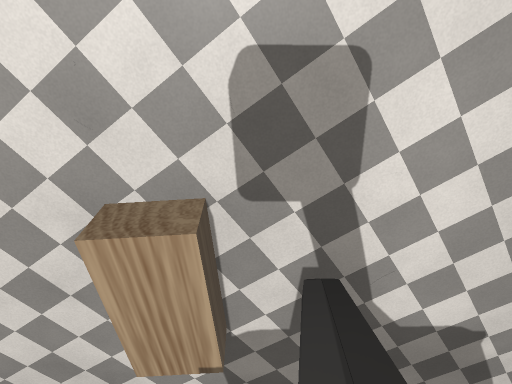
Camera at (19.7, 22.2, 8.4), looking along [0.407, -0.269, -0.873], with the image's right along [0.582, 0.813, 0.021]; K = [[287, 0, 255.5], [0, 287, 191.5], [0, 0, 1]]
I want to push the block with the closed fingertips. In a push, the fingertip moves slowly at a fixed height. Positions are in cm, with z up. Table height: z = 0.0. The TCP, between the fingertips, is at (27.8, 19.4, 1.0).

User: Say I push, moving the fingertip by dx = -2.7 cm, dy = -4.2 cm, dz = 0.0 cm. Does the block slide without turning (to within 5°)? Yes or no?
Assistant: Yes

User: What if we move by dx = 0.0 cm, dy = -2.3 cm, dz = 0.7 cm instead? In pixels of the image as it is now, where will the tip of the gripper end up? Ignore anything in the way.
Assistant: (269, 327)
